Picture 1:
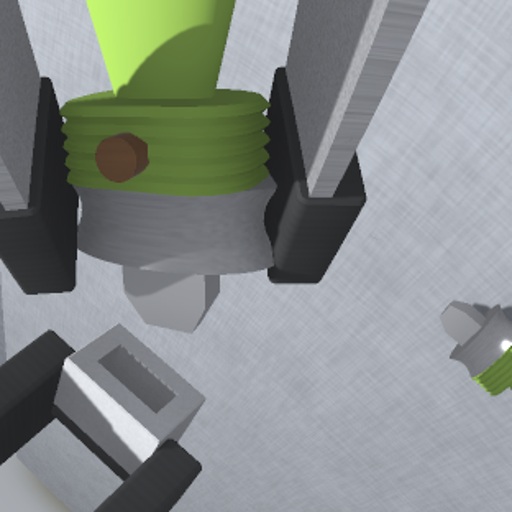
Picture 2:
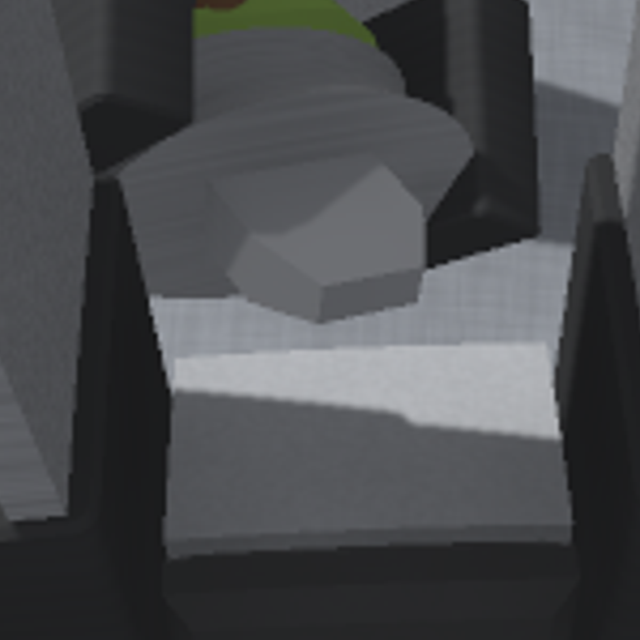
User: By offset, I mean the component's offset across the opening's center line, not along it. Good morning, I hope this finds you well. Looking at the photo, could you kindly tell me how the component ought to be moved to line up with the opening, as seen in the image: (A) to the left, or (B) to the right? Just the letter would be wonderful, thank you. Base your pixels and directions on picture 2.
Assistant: A

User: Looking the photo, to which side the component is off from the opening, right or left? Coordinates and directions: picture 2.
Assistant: Right

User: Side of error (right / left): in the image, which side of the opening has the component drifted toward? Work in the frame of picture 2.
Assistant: Right

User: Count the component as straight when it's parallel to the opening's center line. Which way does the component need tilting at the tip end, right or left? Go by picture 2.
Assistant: Left

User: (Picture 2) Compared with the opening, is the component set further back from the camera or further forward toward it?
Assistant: Further back

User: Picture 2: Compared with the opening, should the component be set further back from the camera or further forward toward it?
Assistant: Further forward

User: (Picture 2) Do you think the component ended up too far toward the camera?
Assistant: No
